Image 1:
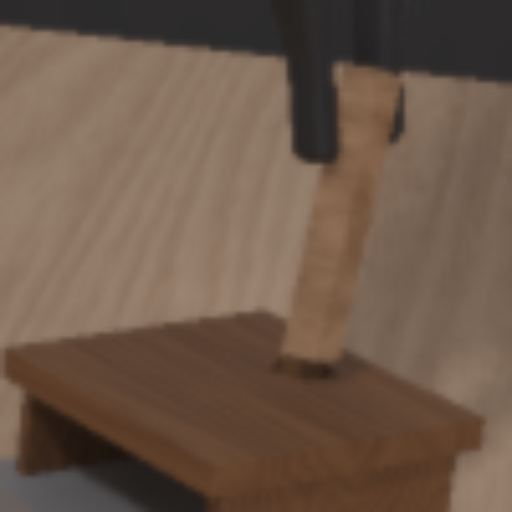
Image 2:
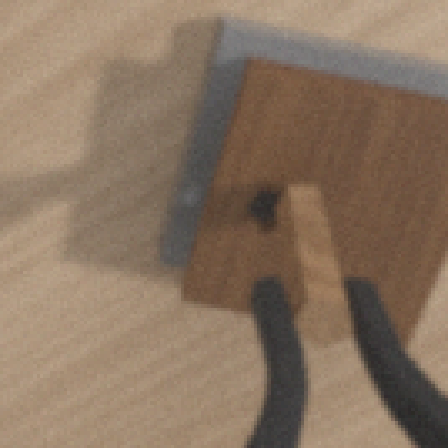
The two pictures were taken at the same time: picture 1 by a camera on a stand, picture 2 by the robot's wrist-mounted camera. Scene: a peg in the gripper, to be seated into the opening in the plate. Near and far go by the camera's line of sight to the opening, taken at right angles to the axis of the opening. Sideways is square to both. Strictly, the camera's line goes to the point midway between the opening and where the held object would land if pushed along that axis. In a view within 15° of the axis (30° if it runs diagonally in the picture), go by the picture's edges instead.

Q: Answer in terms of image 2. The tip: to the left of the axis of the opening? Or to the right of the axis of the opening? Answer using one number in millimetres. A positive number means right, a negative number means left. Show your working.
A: Tip at [300, 203], opening at [269, 210]
Gap along the axis ≈ 5.6 mm
Pushed straight in, it lands at [295, 193]
Its miss has a component of 30.7 px right
Scale that way ≈ 4.32 px/mm
Offset = 30.7 / 4.32 = 7.1 mm
Answer: 7.1
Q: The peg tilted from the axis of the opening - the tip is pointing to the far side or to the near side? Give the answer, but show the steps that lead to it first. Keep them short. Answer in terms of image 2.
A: Tip at [300, 203]
30 mm back along its center line: [313, 268]
If it were straight, that would be at [330, 272]
The difference has a component of 8.8 px to the near side
At about 4.46 px/mm, that's 8.8 / 4.46 = 2.0 mm
Its back end leans asin(2.0 / 30) = 4° that way, so its tip points to the far side
Answer: far side
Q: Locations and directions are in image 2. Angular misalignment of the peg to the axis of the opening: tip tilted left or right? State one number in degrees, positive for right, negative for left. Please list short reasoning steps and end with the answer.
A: Tip at [300, 203]
30 mm back along its center line: [313, 268]
If it were straight, that would be at [330, 272]
The difference has a component of 14.8 px left
At about 5.26 px/mm, that's 14.8 / 5.26 = 2.8 mm
Its back end leans asin(2.8 / 30) = 5° that way, so its tip points right
Answer: 5
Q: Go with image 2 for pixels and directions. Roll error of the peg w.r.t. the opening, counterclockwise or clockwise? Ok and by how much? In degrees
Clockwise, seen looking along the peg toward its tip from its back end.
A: counterclockwise, 11°
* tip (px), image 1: [308, 352]
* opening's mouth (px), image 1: [303, 369]
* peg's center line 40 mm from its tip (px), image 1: [357, 127]
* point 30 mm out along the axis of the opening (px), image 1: [324, 204]
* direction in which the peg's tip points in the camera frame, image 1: [-0.16, 0.92, 0.34]
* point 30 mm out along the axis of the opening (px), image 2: [293, 277]
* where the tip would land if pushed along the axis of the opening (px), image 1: [304, 383]
